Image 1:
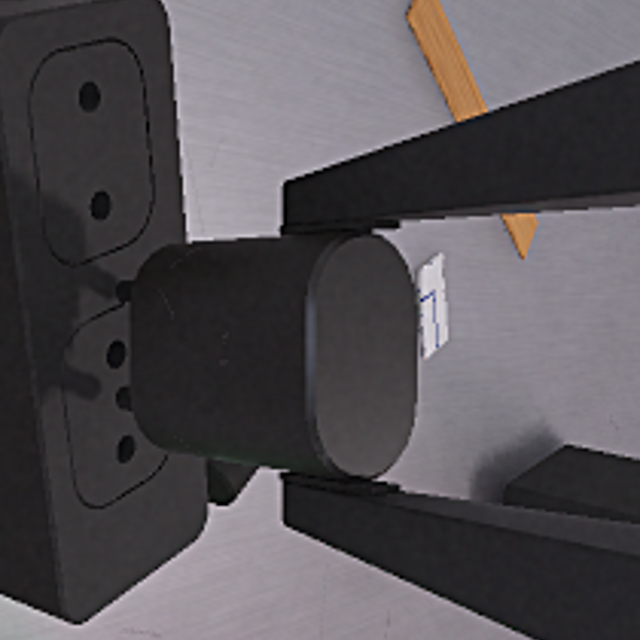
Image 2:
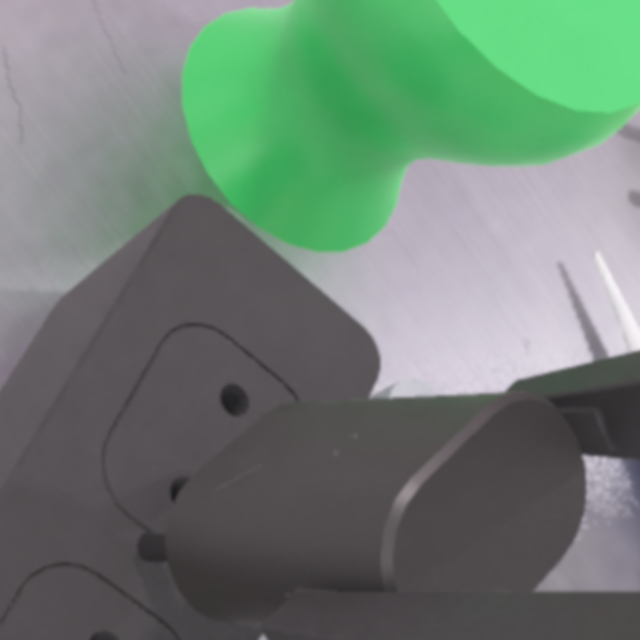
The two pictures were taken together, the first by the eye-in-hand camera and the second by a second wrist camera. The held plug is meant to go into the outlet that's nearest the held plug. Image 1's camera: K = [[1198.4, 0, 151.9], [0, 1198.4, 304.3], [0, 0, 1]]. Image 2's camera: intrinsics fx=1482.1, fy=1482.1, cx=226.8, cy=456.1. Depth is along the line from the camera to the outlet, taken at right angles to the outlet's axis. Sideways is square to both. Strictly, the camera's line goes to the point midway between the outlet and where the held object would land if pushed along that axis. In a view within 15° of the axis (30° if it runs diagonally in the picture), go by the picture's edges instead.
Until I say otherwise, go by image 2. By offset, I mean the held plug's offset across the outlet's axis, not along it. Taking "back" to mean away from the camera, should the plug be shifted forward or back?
back

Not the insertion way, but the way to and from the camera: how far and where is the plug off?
10.2 mm too close to the camera

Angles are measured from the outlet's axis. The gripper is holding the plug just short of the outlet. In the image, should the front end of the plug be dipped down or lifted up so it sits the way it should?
down

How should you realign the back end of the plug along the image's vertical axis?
Tilt it up

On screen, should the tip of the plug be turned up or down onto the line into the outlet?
down

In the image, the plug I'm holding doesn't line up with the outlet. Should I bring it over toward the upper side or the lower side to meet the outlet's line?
upper

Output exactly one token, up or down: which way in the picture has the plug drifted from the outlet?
down

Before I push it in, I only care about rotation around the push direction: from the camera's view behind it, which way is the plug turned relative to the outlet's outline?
Clockwise

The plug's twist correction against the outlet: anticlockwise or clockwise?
The twist correction is anticlockwise.

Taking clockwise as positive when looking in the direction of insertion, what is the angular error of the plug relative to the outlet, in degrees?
16.7°
